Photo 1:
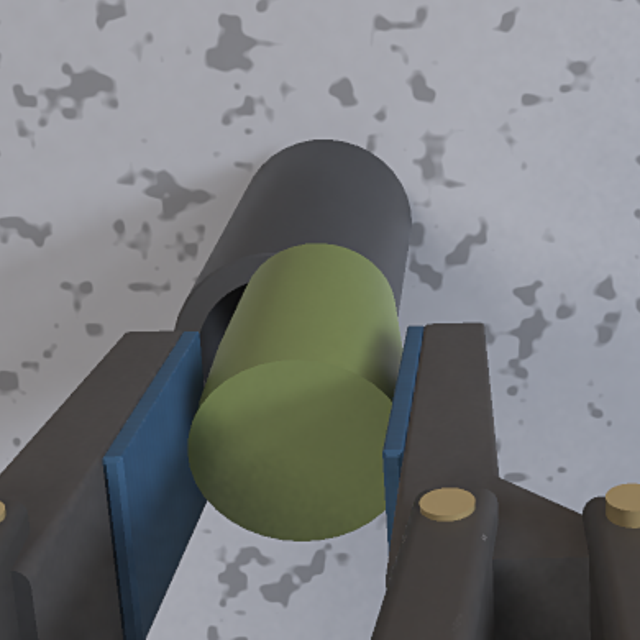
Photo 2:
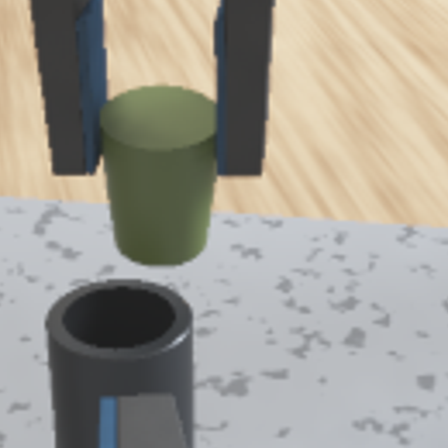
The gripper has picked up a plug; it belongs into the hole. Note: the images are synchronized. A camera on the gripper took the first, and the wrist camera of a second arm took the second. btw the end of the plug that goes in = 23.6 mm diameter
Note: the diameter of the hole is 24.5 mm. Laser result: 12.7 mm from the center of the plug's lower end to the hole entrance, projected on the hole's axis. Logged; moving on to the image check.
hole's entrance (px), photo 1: (281, 355)
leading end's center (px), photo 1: (319, 310)
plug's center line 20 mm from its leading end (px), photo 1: (307, 396)
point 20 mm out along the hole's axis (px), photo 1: (259, 421)
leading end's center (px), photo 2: (160, 238)
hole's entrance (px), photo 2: (118, 316)
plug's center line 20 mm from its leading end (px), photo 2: (160, 162)
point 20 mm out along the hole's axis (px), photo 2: (114, 236)
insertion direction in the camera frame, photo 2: [0.05, 0.86, 0.50]
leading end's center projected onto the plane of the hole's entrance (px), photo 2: (162, 287)
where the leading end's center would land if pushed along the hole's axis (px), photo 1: (330, 274)
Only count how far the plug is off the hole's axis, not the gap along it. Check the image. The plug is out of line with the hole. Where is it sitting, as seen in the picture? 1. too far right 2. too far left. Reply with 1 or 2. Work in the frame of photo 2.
1
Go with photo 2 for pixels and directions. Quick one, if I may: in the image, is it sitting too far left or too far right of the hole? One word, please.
right
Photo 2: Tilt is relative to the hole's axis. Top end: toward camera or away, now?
toward
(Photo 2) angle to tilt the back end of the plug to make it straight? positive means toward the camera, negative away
-7.5°
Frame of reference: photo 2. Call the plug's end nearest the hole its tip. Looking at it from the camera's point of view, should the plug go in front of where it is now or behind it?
front
